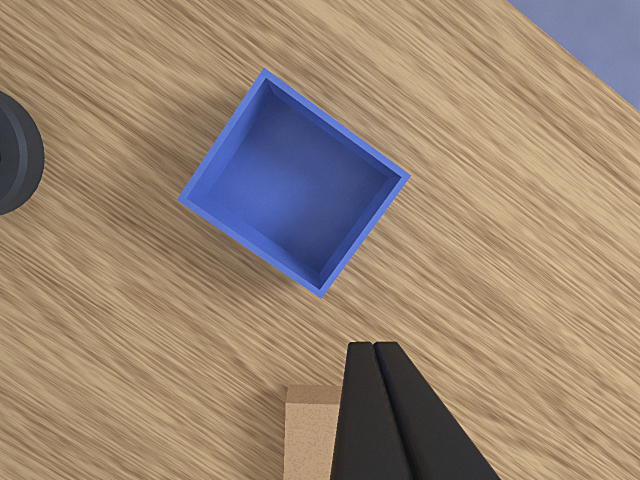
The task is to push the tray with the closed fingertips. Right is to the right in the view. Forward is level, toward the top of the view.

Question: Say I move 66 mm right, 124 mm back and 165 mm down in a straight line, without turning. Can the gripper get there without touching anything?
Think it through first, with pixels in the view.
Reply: Path of the gripper's tip: (372, 359) to (433, 428)
Height above the table: 202 mm to 37 mm
Nothing is in the way.
Answer: Yes
